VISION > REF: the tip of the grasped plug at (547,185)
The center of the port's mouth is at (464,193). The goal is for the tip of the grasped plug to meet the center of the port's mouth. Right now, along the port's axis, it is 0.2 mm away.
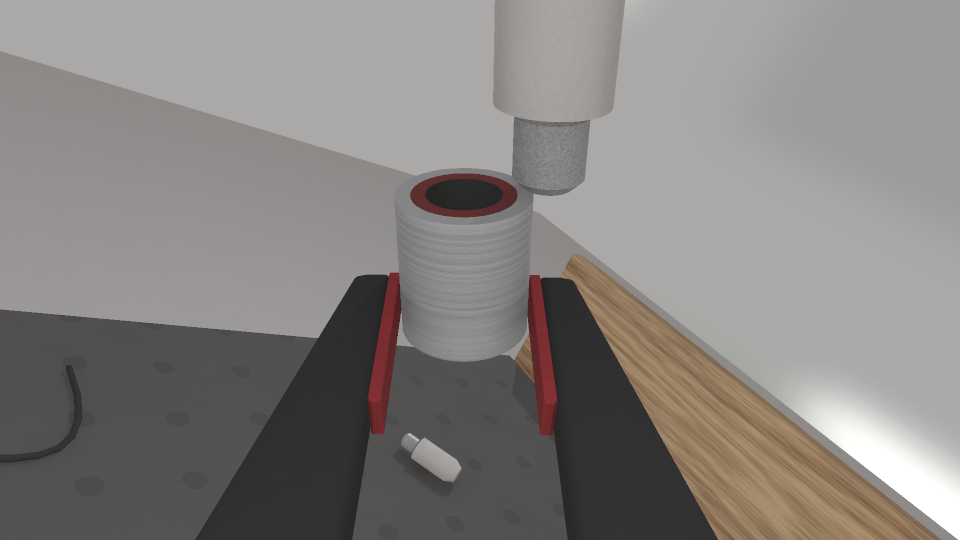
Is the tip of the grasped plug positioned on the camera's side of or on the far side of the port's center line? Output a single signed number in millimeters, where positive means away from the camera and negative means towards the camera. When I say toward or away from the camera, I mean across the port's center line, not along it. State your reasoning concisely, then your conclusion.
Tip at (547,185), port at (464,193)
Gap along the axis ≈ 0.2 mm
Pushed straight in, it lands at (547,186)
Its miss has a component of 9.7 px away from the camera
Scale that way ≈ 2.41 px/mm
Offset = 9.7 / 2.41 = 4.0 mm
Answer: +4.0
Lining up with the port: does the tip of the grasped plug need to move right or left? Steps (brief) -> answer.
Tip at (547,185), port at (464,193)
Gap along the axis ≈ 0.2 mm
Pushed straight in, it lands at (547,186)
Its miss has a component of 83.3 px right
Scale that way ≈ 6.0 px/mm
Offset = 83.3 / 6.0 = 13.9 mm
Answer: left
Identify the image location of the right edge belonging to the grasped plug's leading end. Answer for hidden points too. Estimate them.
(572,186)
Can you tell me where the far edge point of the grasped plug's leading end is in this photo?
(546,175)
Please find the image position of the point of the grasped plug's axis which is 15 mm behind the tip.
(553,97)
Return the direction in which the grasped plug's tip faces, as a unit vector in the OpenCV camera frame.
[-0.01, 0.86, 0.50]
